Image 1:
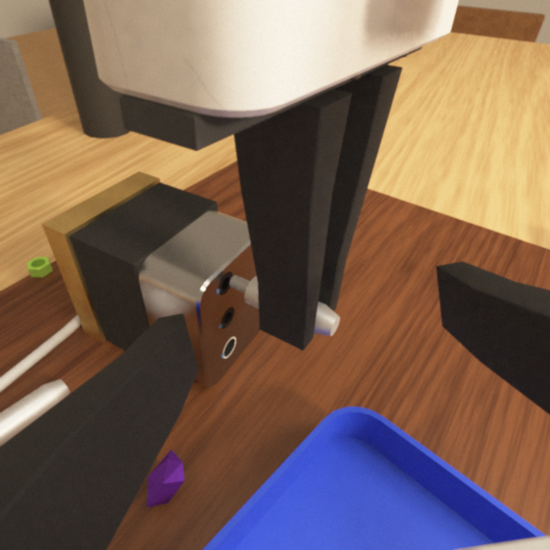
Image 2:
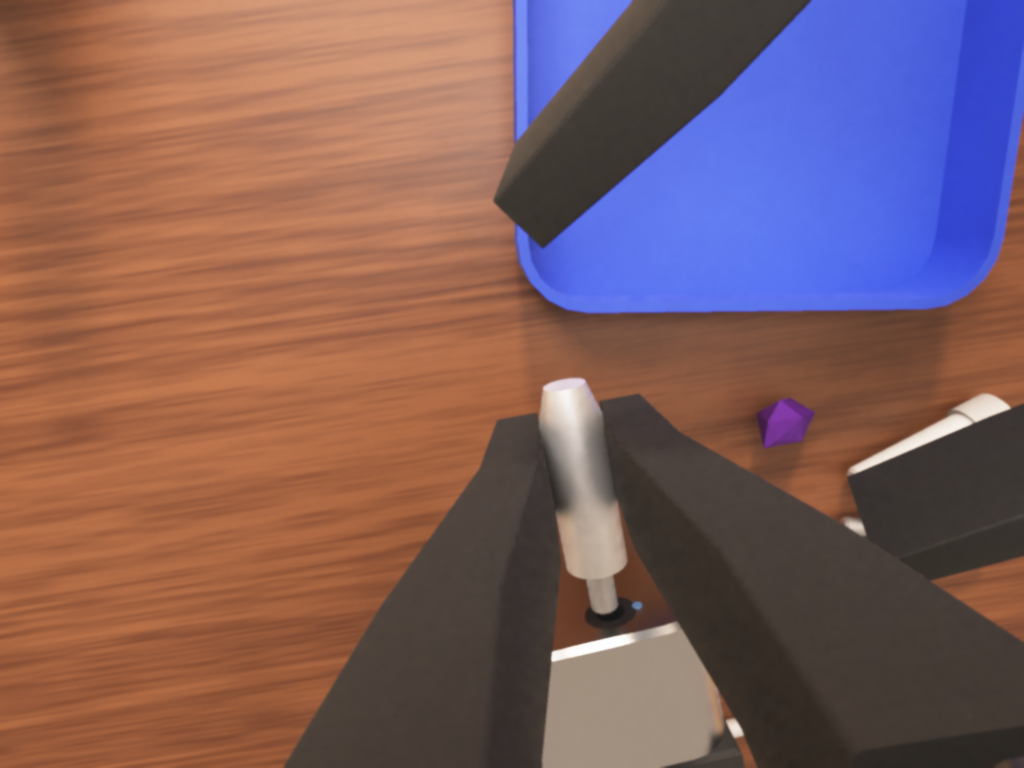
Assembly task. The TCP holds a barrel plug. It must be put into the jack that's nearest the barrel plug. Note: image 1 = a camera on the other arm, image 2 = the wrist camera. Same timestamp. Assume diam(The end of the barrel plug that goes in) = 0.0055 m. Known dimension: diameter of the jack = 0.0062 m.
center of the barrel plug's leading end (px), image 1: (231, 280)
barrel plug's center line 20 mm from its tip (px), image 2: (589, 522)
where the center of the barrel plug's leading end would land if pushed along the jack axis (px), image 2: (607, 619)
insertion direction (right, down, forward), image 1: [-0.87, -0.34, 0.36]
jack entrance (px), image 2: (610, 612)
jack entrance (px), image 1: (225, 283)
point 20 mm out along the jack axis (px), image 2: (590, 528)
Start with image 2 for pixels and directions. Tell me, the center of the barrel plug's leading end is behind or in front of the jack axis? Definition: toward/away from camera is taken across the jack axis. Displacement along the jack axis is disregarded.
in front
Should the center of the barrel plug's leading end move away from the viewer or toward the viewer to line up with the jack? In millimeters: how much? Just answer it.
2.3 mm away
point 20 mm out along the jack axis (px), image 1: (265, 300)
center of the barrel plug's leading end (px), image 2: (605, 608)
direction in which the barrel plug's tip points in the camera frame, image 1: [-0.85, -0.35, 0.40]
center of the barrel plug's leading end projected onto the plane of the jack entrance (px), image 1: (226, 278)
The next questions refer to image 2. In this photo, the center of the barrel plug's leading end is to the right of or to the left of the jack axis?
left
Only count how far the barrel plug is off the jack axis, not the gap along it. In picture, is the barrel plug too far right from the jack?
No
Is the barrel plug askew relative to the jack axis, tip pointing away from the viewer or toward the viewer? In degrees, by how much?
0.9 deg away
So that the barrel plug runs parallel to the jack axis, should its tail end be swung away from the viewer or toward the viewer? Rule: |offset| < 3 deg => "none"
none
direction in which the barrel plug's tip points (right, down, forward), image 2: [0.19, 0.95, 0.24]
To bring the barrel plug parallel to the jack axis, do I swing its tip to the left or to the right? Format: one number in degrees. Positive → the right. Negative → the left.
2.4
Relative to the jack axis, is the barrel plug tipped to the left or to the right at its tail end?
right
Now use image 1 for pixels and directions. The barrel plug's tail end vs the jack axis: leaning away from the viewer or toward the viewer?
toward
